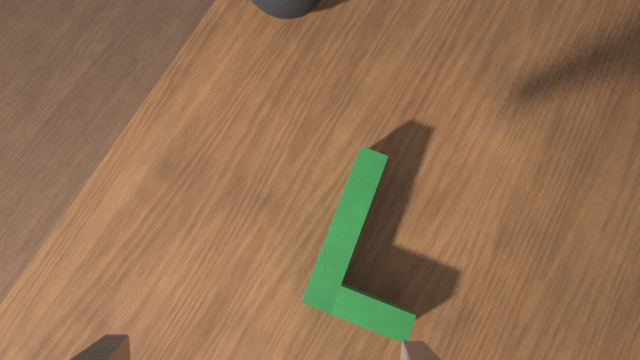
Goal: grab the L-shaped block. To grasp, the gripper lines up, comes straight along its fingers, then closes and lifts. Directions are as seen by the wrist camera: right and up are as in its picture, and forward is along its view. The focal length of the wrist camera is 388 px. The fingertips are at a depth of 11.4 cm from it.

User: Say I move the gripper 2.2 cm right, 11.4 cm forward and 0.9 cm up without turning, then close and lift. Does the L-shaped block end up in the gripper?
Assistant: No.
